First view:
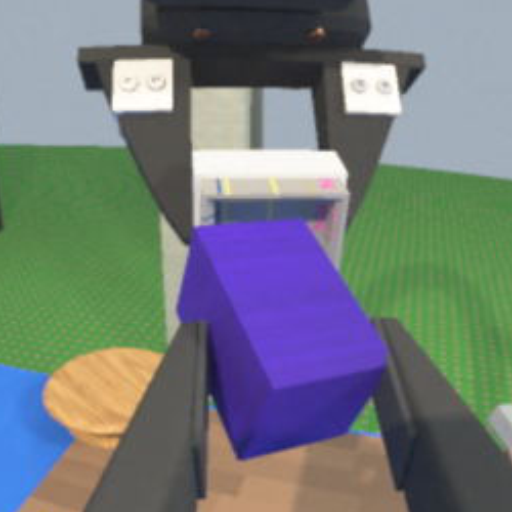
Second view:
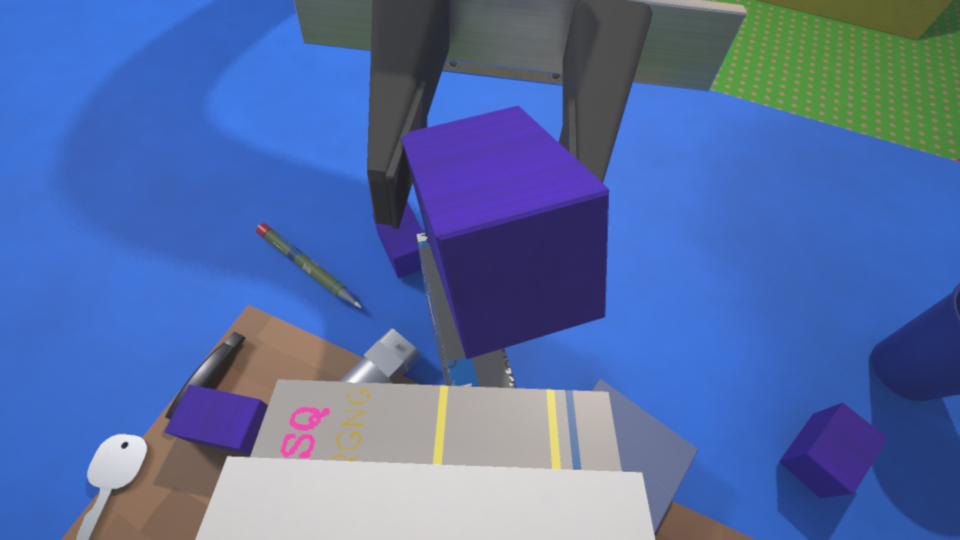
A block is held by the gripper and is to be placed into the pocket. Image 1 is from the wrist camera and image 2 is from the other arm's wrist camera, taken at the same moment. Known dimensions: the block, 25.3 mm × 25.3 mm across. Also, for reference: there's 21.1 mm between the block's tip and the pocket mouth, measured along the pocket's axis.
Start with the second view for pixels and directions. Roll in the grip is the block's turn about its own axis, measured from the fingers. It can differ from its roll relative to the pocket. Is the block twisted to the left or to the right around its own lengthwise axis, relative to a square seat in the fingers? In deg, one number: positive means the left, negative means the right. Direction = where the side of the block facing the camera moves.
+14.2
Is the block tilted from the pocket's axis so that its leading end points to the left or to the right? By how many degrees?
Right, 16.6 degrees
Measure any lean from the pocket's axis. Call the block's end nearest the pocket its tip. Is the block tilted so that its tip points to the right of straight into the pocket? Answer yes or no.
yes
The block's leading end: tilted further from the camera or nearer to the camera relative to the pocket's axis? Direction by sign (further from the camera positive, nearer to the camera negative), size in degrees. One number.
-11.8
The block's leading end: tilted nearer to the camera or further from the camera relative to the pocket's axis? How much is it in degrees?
Nearer, 11.8 degrees
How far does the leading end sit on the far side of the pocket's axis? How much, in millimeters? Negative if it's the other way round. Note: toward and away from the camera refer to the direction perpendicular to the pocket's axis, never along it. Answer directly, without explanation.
-12
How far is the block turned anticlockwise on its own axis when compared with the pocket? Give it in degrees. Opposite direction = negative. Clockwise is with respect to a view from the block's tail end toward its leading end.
-8.5
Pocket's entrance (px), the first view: [272, 256]
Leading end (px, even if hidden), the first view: [236, 263]
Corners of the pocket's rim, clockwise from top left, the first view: [214, 205], [336, 205], [322, 302], [213, 305]
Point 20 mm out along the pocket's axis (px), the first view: [283, 302]
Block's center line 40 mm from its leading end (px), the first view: [313, 411]
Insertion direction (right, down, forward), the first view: [-0.09, -0.61, 0.79]
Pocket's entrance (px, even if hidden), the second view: [447, 448]
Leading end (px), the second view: [532, 283]
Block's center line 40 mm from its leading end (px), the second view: [470, 175]
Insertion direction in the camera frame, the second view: [-0.03, 0.75, -0.67]
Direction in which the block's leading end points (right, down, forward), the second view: [0.26, 0.57, -0.78]
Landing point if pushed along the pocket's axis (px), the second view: [540, 414]
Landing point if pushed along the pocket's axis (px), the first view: [229, 217]
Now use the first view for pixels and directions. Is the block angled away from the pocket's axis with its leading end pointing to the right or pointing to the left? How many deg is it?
Left, 13.0 degrees
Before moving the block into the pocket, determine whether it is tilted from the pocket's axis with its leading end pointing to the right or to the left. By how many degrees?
Left, 13.0 degrees
